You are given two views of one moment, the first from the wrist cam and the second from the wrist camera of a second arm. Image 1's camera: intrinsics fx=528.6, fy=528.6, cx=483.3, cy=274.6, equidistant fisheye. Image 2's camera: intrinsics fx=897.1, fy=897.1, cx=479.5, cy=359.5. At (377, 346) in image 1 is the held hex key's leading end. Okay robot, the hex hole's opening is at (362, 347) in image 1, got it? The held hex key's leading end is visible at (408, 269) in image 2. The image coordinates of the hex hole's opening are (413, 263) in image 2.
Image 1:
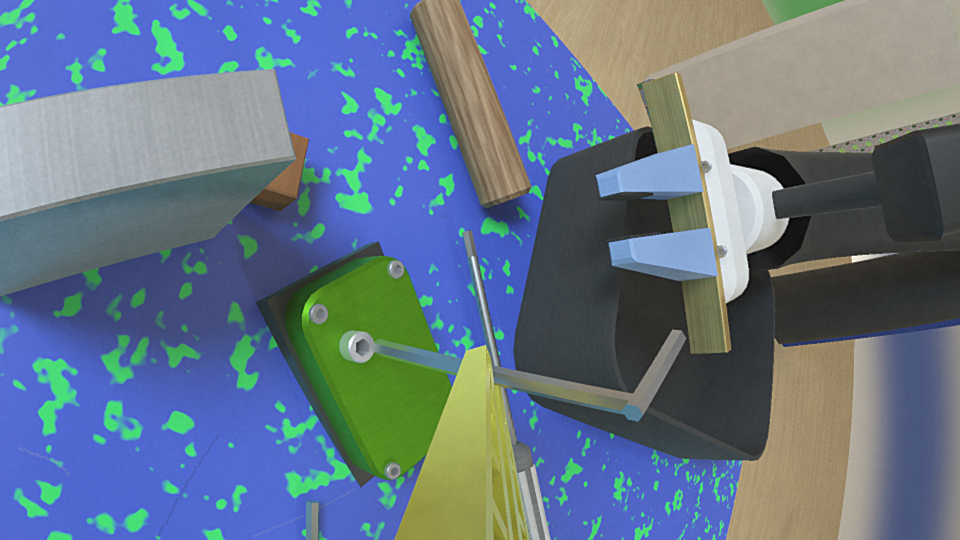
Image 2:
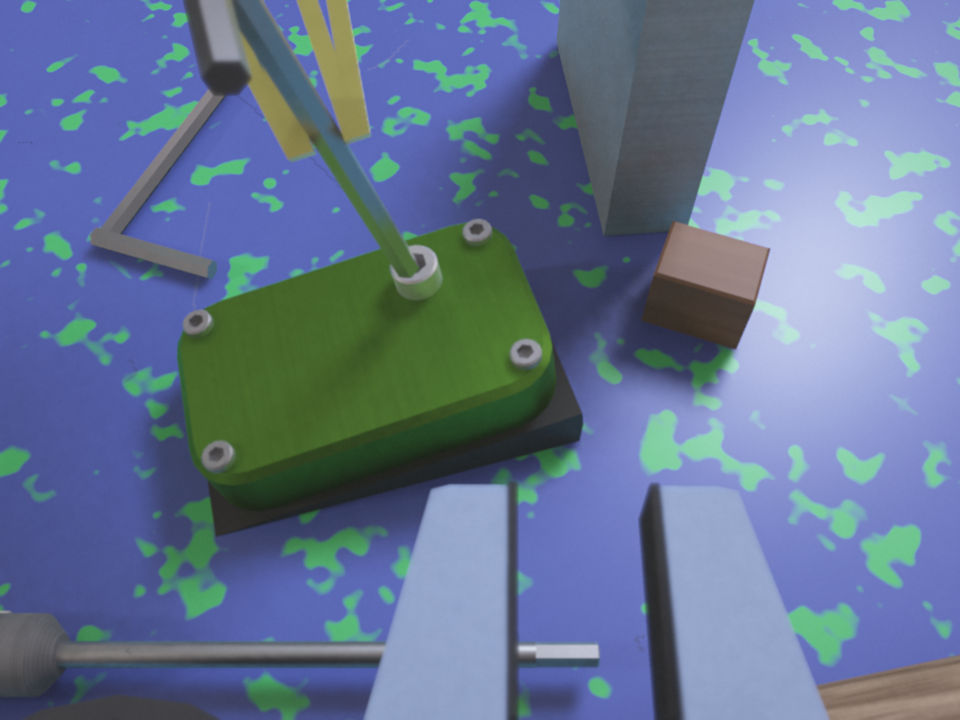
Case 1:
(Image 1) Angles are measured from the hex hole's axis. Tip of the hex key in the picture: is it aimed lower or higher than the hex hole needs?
higher
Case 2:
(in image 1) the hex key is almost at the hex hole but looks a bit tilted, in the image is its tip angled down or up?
its tip is angled up.
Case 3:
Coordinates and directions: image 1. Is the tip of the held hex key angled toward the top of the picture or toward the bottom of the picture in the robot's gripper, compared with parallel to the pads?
up
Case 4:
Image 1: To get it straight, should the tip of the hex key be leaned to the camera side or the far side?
Lean it 8° to the far side.
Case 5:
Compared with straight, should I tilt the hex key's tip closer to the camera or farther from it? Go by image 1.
Farther from the camera.
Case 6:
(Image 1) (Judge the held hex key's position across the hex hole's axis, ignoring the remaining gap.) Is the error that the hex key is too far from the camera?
Yes
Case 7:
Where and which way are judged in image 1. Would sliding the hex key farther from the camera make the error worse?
Yes
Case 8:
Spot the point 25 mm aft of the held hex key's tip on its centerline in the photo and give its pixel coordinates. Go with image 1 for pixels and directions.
(444, 363)
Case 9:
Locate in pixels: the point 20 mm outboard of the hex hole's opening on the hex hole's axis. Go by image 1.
(406, 355)
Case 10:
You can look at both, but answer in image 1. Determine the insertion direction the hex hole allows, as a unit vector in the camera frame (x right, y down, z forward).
[-0.72, 0.01, 0.70]
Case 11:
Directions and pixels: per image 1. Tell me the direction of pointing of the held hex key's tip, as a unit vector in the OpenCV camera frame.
[-0.79, -0.08, 0.60]
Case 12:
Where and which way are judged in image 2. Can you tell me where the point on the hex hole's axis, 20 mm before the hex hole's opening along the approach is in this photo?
(388, 187)
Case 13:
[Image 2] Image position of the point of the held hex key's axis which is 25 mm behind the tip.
(356, 185)
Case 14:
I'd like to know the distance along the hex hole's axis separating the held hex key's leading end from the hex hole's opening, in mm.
2.5
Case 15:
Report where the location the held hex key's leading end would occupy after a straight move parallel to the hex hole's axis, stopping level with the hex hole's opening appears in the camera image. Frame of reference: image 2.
(411, 277)
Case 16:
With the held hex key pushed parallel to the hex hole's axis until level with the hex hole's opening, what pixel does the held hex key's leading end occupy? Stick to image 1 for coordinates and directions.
(372, 345)
